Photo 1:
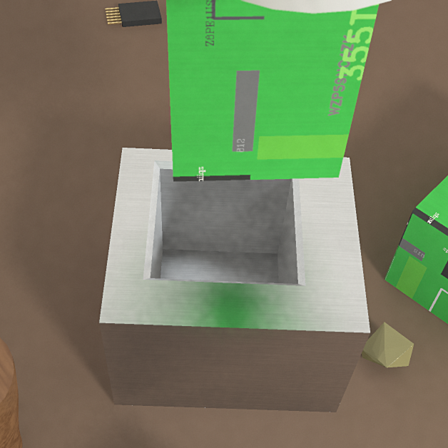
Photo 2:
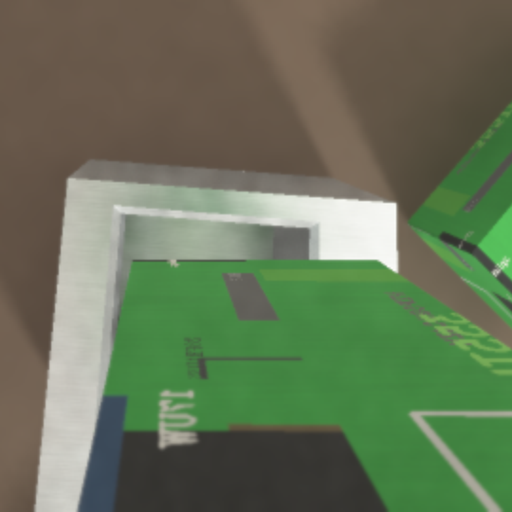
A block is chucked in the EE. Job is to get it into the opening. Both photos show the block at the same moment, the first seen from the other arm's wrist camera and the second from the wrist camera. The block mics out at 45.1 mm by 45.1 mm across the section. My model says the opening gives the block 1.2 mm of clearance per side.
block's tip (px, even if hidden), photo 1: (249, 124)
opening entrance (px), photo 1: (225, 219)
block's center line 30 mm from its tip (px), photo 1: (256, 35)
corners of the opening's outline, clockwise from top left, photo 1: (159, 164), (292, 170), (299, 280), (149, 274)
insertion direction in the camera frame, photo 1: [-0.04, 0.57, 0.82]
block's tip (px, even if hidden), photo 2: (259, 397)
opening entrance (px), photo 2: (210, 327)
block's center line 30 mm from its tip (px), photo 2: (292, 494)
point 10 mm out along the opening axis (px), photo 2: (214, 342)
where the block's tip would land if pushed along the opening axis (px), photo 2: (231, 320)
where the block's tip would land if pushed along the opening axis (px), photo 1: (239, 215)

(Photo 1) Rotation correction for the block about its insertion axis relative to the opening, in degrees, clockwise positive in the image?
+4

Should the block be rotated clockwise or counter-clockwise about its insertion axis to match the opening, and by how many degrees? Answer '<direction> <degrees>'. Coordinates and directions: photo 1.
clockwise 4

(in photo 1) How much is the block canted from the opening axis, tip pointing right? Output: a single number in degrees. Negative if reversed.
1

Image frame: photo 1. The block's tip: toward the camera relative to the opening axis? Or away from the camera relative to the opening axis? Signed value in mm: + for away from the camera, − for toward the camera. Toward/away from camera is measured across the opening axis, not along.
2.2

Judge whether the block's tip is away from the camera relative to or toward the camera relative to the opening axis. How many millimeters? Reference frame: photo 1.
away, 2.2 mm
